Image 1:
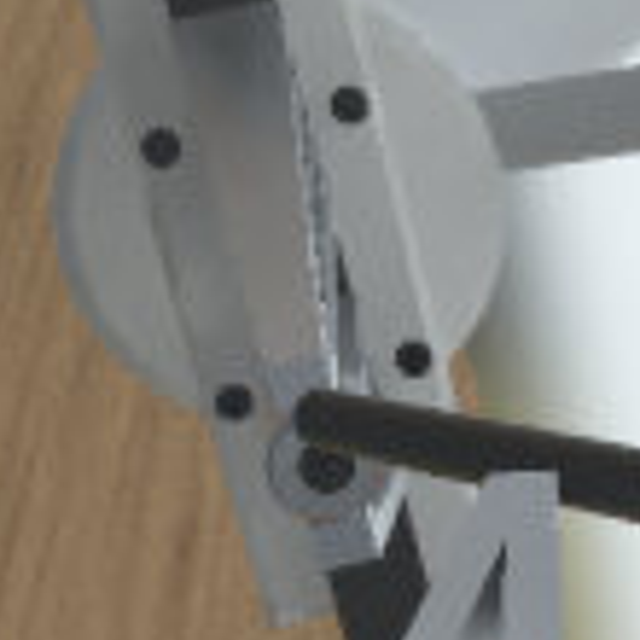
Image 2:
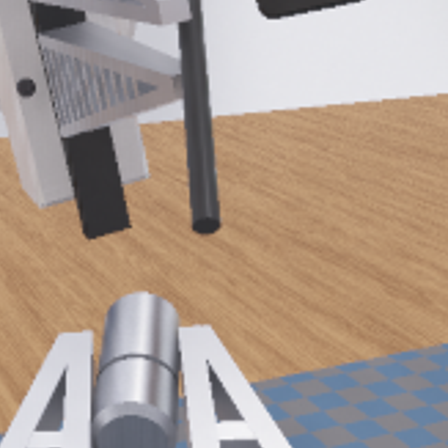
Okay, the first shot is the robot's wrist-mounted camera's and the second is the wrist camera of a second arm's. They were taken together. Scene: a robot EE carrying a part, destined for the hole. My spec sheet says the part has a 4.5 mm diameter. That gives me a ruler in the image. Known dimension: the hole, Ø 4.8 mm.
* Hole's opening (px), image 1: (326, 466)
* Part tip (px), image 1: (320, 417)
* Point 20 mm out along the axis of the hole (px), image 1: (332, 519)
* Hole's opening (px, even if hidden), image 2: (142, 323)
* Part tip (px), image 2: (206, 226)
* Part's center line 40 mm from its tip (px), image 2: (191, 32)
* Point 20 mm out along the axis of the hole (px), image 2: (148, 248)
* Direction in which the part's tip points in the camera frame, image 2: [0.04, 0.88, -0.48]
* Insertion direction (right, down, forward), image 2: [-0.03, 0.57, -0.82]
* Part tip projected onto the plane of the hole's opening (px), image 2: (207, 315)
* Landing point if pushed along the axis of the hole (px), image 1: (314, 365)
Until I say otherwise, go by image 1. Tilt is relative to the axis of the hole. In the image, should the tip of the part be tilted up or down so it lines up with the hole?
up
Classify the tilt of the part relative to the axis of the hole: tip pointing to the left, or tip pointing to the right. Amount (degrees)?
Left, 27°
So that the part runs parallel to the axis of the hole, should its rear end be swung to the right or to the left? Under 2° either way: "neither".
Left
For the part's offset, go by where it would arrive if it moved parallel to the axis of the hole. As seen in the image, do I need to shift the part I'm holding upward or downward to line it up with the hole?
downward
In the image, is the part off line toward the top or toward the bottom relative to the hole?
Toward the top
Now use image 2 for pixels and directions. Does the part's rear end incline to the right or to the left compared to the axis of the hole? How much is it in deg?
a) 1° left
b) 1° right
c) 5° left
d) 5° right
c
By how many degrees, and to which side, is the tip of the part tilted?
5° to the right
